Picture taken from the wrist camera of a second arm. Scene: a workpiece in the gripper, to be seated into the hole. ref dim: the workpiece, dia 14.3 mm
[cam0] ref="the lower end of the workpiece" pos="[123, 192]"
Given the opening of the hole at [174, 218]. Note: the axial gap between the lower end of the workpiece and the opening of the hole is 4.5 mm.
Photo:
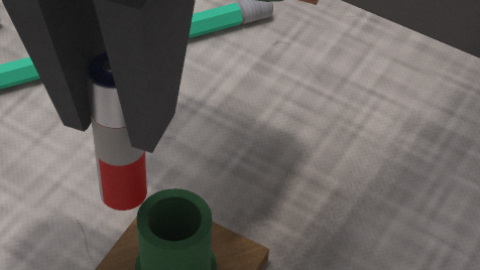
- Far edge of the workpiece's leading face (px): [122, 175]
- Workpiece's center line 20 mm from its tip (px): [119, 148]
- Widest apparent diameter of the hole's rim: 55 px
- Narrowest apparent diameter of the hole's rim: 44 px
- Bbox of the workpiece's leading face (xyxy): [100, 175, 146, 211]
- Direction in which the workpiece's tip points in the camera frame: [-0.03, 0.59, 0.80]
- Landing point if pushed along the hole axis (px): [124, 201]
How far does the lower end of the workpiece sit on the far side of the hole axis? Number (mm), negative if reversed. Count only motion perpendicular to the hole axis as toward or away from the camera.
7.7
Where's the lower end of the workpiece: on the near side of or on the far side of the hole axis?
Far side
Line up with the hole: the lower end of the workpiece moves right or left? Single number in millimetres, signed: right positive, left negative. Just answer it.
14.8
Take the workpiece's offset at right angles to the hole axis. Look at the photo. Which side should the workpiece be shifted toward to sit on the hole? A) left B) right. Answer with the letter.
B
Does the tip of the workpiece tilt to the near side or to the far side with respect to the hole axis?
Near side
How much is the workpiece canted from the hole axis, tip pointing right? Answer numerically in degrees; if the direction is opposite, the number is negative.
-1
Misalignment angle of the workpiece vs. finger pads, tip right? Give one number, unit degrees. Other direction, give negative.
0
